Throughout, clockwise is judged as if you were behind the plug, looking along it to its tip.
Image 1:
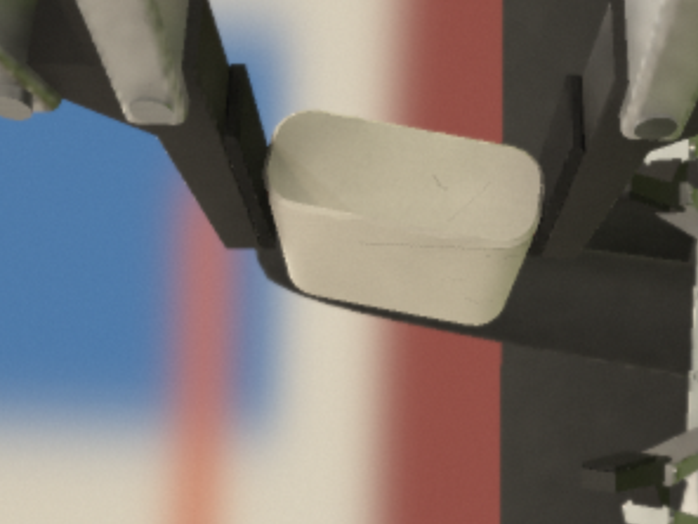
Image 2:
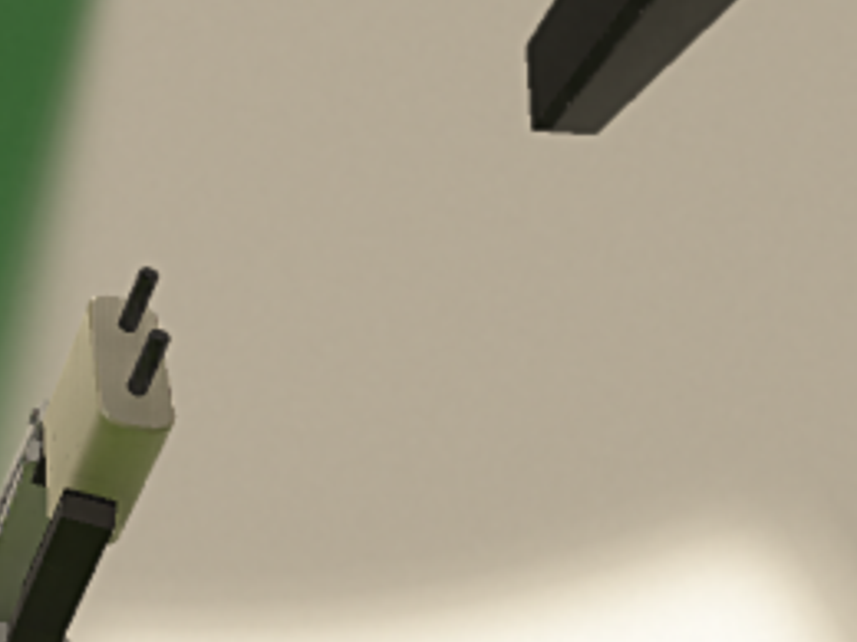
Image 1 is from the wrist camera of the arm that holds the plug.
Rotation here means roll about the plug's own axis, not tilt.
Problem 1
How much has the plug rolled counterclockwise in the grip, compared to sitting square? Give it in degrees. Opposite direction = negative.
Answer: -9
